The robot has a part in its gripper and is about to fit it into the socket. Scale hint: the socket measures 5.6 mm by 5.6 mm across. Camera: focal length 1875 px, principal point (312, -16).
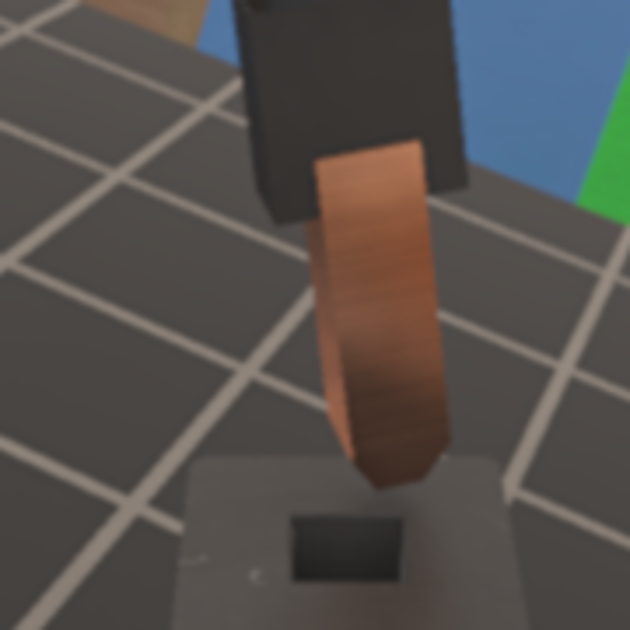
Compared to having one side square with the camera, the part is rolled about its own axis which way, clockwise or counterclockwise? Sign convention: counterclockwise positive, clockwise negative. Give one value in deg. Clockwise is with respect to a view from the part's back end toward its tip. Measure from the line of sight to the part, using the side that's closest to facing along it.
+12.1
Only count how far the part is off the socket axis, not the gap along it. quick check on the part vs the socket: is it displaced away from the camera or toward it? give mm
away from the camera, 4.7 mm
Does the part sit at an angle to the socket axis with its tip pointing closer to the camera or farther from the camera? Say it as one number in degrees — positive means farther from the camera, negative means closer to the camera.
-0.6
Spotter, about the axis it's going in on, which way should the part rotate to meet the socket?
Clockwise
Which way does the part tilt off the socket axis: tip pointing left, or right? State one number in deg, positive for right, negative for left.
+6.5
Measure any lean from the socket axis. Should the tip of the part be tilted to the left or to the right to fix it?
The tip should be tilted to the left.
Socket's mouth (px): (347, 546)
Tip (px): (393, 473)
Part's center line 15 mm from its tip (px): (363, 208)
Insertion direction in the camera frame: [0.00, 0.95, 0.30]
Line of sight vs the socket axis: 55.7°
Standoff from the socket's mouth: 1.2 mm
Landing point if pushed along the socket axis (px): (393, 494)
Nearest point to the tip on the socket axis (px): (347, 525)
